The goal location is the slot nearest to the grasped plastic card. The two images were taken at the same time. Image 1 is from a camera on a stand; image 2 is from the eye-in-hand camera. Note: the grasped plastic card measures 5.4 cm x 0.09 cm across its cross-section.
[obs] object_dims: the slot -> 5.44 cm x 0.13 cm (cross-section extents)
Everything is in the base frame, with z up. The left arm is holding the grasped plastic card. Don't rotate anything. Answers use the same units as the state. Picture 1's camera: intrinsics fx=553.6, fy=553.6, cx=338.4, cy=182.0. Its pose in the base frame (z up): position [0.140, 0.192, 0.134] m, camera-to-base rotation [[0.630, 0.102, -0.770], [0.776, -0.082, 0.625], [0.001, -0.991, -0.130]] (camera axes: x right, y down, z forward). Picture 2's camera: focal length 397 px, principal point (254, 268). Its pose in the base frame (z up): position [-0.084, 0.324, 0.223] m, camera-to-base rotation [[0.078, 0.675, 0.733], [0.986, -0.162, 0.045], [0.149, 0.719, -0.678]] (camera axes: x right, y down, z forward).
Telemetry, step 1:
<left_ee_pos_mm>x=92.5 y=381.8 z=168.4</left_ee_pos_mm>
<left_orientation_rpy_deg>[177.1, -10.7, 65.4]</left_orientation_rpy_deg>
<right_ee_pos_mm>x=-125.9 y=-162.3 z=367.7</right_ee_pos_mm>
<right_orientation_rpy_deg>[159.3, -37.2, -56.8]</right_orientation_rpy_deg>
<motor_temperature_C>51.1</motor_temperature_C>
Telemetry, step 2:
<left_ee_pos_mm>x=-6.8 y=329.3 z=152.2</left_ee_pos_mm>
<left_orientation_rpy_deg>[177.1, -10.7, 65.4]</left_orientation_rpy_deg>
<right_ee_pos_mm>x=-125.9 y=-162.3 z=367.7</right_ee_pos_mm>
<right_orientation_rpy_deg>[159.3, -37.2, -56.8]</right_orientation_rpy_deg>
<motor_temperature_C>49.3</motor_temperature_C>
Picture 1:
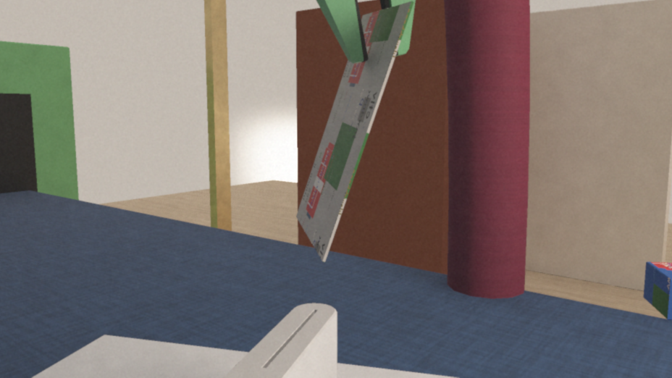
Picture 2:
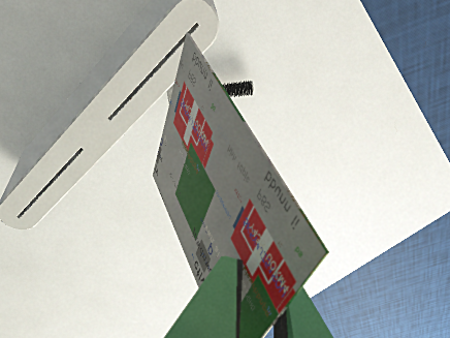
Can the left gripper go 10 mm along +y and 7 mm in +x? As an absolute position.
x=0.2 y=339.3 z=152.2
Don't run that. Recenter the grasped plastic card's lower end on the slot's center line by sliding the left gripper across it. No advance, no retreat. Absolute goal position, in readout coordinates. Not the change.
x=-7.1 y=322.2 z=152.2
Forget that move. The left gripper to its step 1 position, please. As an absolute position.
x=92.5 y=381.8 z=168.4
